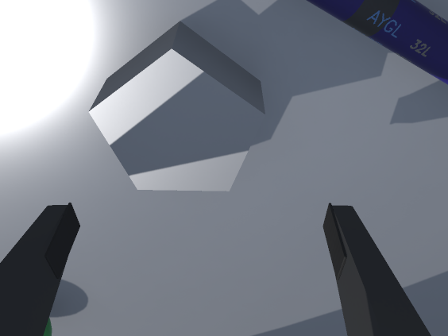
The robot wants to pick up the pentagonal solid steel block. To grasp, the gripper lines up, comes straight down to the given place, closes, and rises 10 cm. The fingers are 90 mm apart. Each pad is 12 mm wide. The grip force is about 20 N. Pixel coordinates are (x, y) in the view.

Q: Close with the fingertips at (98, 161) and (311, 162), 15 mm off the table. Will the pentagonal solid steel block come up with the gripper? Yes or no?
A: Yes
